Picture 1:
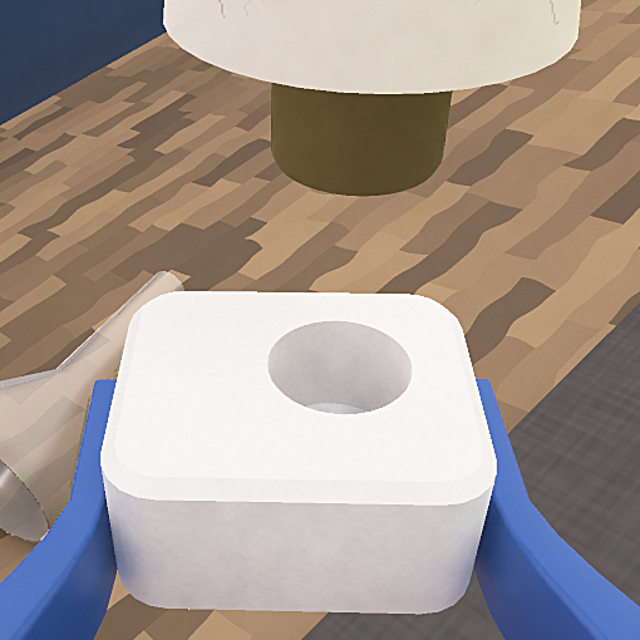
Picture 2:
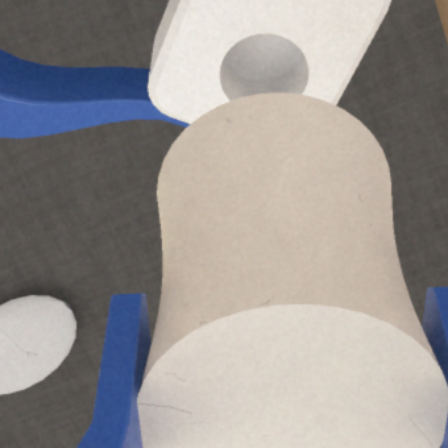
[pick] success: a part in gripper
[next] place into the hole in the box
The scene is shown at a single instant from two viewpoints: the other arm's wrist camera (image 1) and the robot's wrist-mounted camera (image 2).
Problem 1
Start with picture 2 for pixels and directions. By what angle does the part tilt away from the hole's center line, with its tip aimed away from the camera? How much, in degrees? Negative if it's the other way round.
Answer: 0
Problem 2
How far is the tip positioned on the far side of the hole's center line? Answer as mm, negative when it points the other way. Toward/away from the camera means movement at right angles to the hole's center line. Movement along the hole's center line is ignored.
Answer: 0.0
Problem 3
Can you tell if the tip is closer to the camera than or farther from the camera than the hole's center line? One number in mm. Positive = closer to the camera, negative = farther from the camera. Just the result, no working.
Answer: 0.0
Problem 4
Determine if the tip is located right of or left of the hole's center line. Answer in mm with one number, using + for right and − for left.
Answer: 0.0
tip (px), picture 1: (355, 156)
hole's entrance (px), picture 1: (339, 364)
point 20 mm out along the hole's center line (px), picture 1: (354, 170)
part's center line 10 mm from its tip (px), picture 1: (365, 27)
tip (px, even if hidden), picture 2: (269, 149)
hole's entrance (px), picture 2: (264, 75)
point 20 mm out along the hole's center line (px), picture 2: (269, 144)
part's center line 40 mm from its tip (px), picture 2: (287, 365)
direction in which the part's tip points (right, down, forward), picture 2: [0.01, -0.60, 0.80]
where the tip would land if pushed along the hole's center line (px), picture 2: (264, 75)
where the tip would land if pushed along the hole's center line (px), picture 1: (339, 364)
